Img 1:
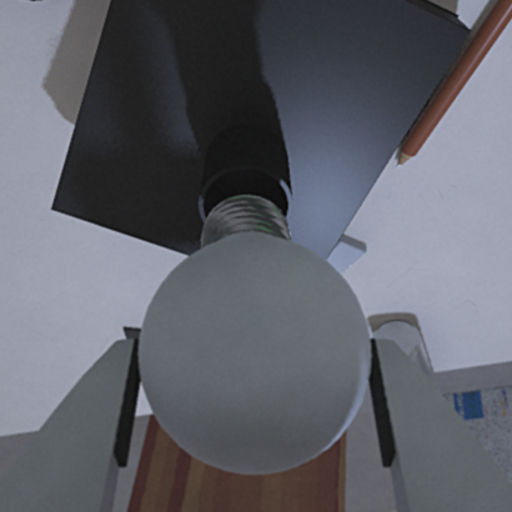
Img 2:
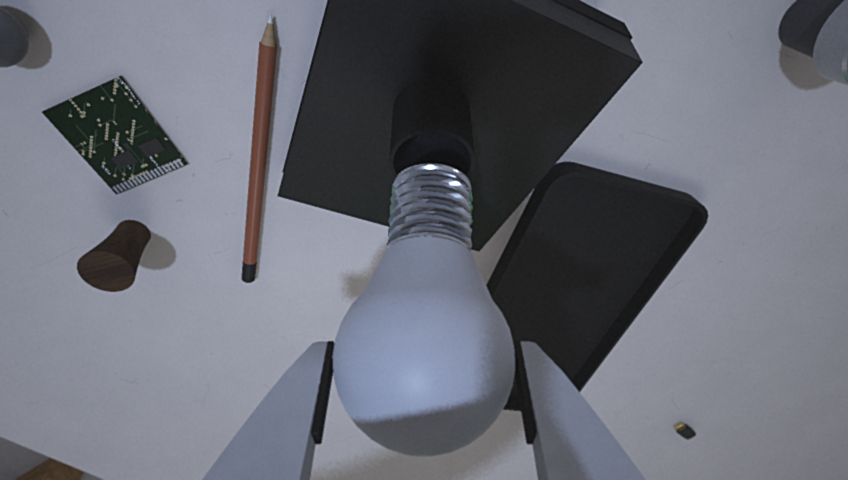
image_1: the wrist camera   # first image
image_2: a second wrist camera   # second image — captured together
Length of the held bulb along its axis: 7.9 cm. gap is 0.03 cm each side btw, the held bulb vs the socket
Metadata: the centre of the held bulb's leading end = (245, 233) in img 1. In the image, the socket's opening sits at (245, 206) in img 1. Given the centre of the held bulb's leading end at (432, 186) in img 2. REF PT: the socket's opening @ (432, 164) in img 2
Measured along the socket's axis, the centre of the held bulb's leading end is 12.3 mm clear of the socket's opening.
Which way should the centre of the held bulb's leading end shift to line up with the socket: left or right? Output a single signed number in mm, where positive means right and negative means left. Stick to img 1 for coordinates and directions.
-0.1
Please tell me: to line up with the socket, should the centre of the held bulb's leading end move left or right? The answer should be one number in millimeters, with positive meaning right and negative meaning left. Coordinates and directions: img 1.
-0.1
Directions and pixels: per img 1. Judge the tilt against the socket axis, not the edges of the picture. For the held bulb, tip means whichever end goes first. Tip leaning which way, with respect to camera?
Away from the camera.
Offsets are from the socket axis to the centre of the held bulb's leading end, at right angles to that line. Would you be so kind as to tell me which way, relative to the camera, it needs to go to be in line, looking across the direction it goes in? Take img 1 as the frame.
Toward the camera
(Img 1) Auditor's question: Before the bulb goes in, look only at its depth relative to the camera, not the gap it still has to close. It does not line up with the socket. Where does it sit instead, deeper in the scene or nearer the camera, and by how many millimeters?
Deeper in the scene, 1.4 mm
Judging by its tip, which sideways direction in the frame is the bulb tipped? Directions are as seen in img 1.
Left
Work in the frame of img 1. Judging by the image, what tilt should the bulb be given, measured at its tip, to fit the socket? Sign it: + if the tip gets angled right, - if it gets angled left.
3°
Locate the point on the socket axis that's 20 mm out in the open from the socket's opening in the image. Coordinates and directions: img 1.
(244, 244)
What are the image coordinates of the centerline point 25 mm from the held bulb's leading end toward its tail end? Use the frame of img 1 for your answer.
(248, 275)
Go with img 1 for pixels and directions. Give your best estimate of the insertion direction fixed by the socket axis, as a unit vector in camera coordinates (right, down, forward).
[0.00, -0.55, 0.84]
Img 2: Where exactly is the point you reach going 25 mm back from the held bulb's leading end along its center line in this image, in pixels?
(428, 255)
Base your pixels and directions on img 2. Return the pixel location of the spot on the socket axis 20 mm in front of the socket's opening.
(432, 207)
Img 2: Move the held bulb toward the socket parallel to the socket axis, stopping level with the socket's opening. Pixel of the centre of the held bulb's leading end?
(431, 160)
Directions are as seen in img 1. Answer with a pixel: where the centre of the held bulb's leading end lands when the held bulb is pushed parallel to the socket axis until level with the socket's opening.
(246, 210)
